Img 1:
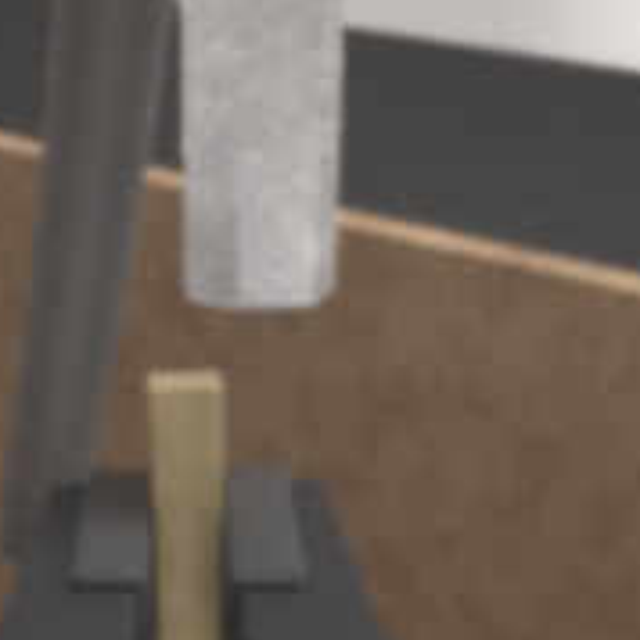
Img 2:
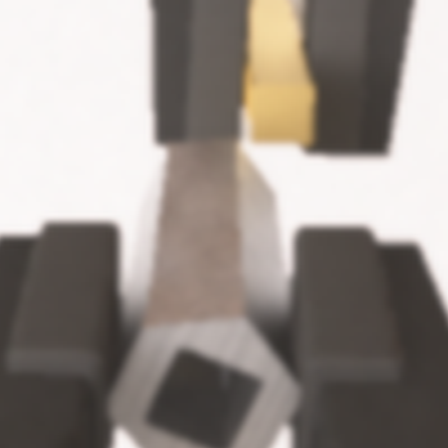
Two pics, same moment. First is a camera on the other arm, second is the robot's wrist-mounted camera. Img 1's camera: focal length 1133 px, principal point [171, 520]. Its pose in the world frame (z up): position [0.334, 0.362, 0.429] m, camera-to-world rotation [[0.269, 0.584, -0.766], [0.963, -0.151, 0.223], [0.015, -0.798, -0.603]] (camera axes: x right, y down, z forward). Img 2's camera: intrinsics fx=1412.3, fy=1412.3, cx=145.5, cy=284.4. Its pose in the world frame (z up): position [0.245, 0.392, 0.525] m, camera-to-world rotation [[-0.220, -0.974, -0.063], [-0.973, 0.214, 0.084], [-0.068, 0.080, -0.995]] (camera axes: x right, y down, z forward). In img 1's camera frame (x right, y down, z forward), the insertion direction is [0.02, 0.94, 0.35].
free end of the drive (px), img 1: [184, 381]
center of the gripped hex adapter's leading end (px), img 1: [260, 296]
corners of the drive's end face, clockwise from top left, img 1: [148, 373], [218, 372], [223, 389], [149, 390]
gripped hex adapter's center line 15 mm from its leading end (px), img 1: [262, 125]
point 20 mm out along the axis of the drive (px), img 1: [181, 143]
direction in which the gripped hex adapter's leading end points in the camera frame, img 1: [0.02, 0.94, 0.35]
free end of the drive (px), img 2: [280, 115]
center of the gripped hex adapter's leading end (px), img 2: [207, 197]
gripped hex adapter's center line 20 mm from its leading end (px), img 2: [206, 266]
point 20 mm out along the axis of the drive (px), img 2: [290, 170]
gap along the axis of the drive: 6.1 mm
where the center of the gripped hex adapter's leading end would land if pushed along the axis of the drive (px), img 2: [208, 179]
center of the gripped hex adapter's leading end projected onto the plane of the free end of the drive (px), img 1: [259, 361]
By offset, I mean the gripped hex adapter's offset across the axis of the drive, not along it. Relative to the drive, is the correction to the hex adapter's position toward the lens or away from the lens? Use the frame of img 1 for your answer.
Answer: Toward the lens
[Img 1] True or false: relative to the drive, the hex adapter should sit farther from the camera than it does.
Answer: False
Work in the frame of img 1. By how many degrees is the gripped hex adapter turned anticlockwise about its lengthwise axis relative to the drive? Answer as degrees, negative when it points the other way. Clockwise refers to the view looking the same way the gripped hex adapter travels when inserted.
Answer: -23.0
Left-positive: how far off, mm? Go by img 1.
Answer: -6.8 mm
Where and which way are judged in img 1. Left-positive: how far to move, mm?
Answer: 6.8 mm
